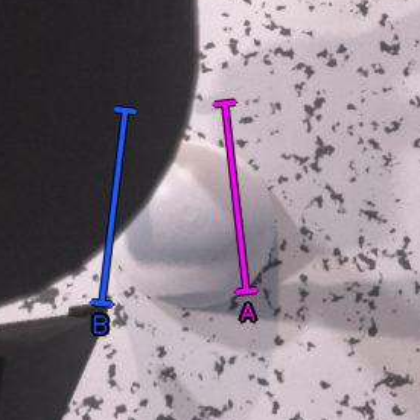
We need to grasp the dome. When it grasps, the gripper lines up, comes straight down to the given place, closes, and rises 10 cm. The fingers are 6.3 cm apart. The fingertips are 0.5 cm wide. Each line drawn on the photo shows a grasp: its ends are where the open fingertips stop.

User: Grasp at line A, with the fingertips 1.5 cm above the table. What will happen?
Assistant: It slips out of the fingers as they lift.
